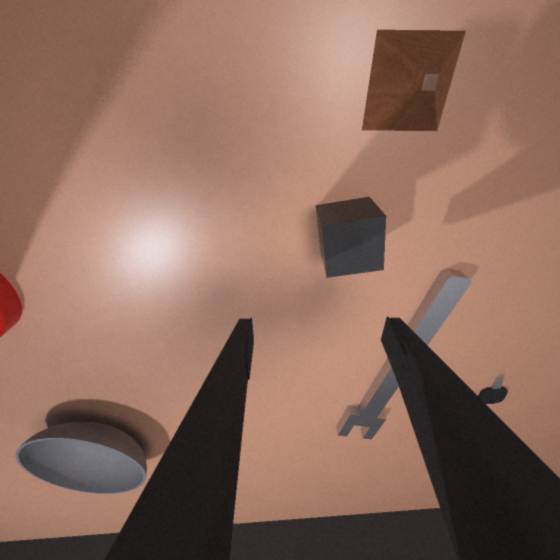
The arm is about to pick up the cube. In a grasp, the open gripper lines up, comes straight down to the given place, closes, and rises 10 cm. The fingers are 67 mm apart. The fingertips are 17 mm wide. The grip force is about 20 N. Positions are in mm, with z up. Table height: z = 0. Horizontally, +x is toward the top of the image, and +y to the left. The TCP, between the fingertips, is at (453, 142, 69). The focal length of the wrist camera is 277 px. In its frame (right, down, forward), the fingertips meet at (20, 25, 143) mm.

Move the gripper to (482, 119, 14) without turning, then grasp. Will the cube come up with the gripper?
Yes.

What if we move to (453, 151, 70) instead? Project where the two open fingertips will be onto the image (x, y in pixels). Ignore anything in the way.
(234, 330) and (365, 329)

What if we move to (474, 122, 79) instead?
(292, 309) and (444, 308)

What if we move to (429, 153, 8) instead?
(247, 295) and (337, 295)

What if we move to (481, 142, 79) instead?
(247, 298) and (403, 296)

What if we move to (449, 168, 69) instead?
(203, 333) and (331, 332)

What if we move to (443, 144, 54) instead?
(253, 322) and (369, 321)

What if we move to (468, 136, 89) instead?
(260, 335) and (417, 334)
